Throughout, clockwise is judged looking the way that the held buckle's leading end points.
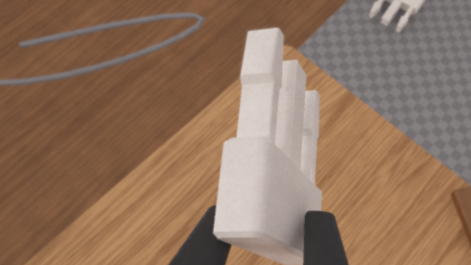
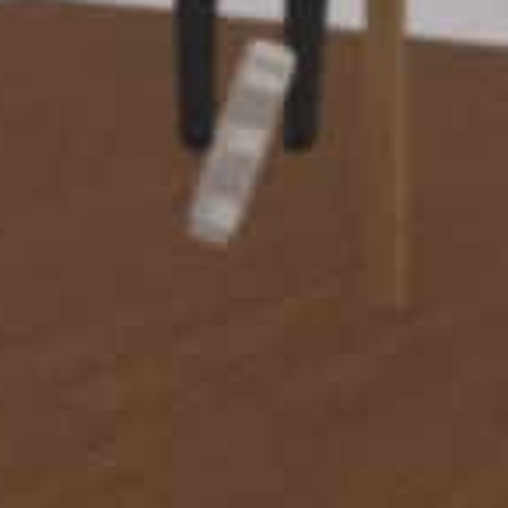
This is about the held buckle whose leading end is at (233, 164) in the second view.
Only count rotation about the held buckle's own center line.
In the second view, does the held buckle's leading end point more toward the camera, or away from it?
toward

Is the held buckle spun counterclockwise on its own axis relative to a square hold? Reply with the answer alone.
yes

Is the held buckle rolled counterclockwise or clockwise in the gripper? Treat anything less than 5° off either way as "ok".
counterclockwise
